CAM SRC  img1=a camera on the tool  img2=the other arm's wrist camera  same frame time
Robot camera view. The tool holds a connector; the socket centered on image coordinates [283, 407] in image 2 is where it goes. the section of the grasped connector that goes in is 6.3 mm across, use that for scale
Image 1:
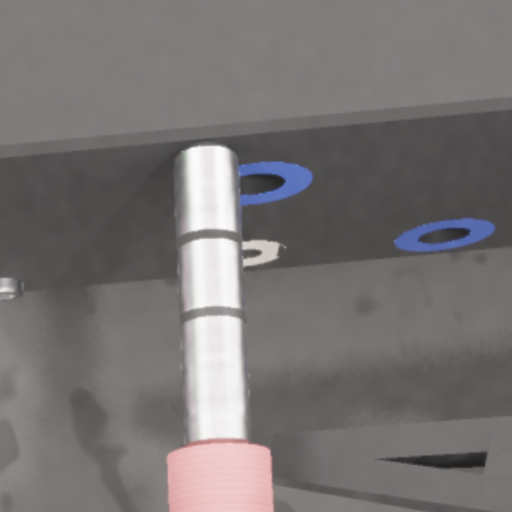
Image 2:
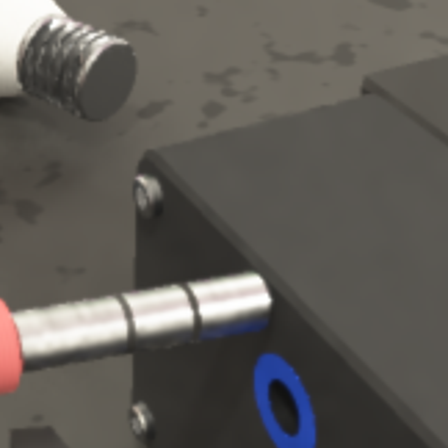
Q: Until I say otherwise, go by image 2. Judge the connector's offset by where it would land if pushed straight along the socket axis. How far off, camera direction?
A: 4.3 mm too close to the camera.

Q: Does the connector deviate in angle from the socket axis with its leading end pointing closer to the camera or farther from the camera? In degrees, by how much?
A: Farther, 2°

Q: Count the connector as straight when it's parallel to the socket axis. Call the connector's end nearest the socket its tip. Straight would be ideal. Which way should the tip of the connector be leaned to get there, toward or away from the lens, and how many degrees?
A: Toward the lens, 2°

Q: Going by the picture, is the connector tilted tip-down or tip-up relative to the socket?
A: tip-down

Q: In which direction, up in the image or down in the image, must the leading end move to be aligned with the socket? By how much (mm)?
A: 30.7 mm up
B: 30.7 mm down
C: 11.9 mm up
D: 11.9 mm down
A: D

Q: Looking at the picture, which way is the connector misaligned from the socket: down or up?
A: Up

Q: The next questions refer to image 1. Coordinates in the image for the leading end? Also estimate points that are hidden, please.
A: [205, 152]

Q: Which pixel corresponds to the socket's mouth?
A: [254, 184]

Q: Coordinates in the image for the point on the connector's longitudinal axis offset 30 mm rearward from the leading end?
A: [218, 455]

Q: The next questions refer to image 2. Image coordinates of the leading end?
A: [262, 299]

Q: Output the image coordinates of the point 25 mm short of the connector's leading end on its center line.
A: [48, 337]

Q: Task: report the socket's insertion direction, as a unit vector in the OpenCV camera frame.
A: [0.94, -0.24, 0.24]

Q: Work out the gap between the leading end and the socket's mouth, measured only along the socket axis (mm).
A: 0.4 mm

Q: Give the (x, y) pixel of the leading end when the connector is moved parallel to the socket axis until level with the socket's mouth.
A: [265, 298]

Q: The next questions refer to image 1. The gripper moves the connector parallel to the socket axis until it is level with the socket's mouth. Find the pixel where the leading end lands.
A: [205, 148]

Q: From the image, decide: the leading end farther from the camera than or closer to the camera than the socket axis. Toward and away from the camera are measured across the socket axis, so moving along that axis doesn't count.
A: Closer

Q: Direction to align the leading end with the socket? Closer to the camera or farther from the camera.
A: Farther
